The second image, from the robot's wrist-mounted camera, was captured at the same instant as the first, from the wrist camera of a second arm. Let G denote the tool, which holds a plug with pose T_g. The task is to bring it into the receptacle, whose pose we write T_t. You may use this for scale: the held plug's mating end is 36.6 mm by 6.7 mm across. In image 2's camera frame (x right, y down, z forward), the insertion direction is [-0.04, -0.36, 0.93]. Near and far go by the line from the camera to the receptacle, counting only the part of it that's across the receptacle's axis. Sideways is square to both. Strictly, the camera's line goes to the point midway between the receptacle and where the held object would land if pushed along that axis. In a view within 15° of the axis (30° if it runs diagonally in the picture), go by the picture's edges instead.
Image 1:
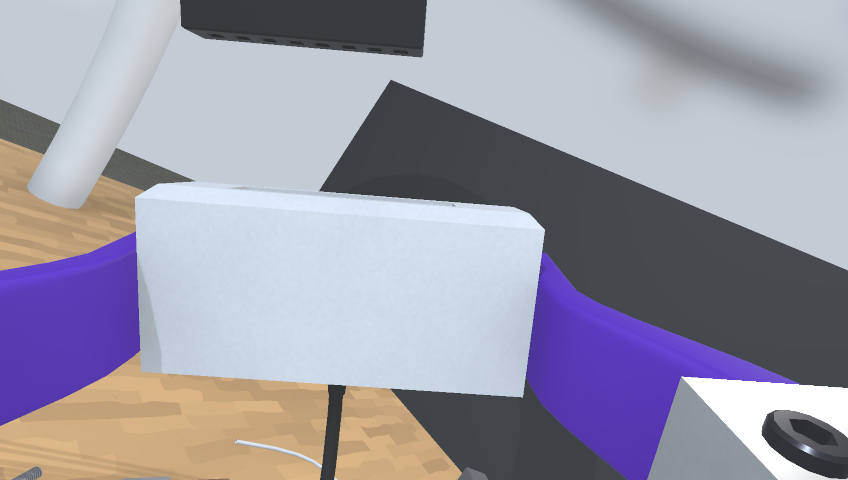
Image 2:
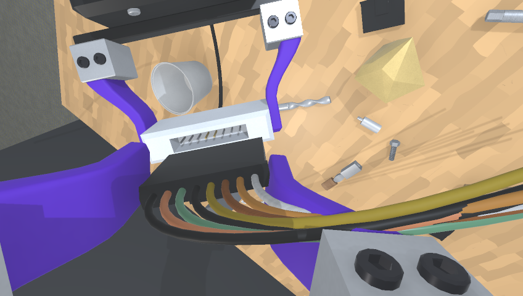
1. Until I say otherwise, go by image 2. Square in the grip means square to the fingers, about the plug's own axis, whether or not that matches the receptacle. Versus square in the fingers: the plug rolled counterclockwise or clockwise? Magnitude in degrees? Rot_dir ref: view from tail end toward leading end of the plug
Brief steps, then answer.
Across its leading end, its midline runs from (171, 162) to (263, 144)
Square in the fingers, that would run from (169, 149) to (264, 157)
So it's rolled about 17° counterclockwise
So: 17° counterclockwise

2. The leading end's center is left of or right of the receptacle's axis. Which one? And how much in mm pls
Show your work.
Leading end at (217, 153), receptacle at (209, 138)
Gap along the axis ≈ 23.8 mm
Pushed straight in, it lands at (223, 134)
Its miss has a component of 11.8 px right
Scale that way ≈ 2.13 px/mm
Offset = 11.8 / 2.13 = 5.5 mm
So: 5.5 mm right

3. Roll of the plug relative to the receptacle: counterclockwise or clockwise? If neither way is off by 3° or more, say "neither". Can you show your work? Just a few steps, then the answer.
Across its leading end, its midline runs from (171, 162) to (263, 144)
Matched to the receptacle, that would run from (171, 162) to (263, 144)
So it's rolled about 0°
So: neither

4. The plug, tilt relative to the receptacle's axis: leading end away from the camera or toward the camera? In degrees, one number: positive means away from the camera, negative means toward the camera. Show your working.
Leading end at (217, 153)
20 mm back along its center line: (208, 174)
If it were straight, that would be at (209, 177)
The difference has a component of 2.5 px toward the camera
At about 2.83 px/mm, that's 2.5 / 2.83 = 0.9 mm
Its tail end leans asin(0.9 / 20) = 3° that way, so its leading end points away from the camera
So: +3

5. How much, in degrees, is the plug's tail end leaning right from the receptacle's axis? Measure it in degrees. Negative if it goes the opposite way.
-2

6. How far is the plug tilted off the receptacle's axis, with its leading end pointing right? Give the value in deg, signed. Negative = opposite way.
+2

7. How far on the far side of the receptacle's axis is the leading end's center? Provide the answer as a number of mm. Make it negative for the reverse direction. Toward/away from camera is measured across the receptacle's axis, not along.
-4.5

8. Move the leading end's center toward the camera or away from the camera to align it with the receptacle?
Away
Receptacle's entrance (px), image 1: (346, 196)
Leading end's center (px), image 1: (308, 43)
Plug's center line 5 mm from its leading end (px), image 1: (309, 9)
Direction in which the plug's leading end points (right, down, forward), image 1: [-0.08, 0.97, 0.22]
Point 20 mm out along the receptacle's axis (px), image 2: (201, 154)
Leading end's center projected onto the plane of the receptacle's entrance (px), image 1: (304, 192)

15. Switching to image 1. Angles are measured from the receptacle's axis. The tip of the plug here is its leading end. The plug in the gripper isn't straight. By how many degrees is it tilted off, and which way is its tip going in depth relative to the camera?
3°, tip away from the camera

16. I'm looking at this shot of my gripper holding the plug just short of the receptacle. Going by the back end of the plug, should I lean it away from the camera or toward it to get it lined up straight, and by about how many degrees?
Away from the camera, 3°
